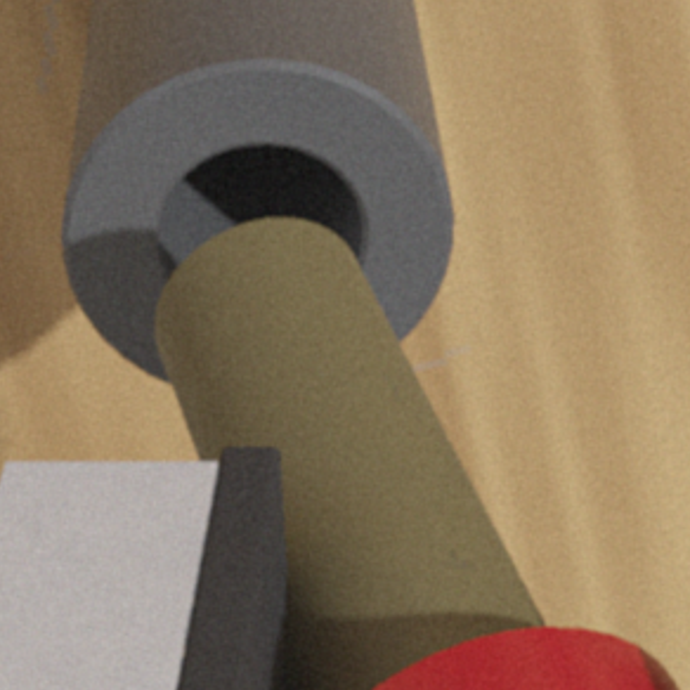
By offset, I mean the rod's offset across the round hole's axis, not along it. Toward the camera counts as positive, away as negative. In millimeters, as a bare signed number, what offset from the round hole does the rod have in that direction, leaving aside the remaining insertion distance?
2.7
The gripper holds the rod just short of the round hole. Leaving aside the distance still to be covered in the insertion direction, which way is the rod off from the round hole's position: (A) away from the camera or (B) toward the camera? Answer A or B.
B
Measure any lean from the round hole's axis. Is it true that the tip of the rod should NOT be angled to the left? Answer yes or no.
yes
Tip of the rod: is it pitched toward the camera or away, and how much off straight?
Toward, 5°
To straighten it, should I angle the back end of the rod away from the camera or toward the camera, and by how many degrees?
Toward the camera, 5 degrees
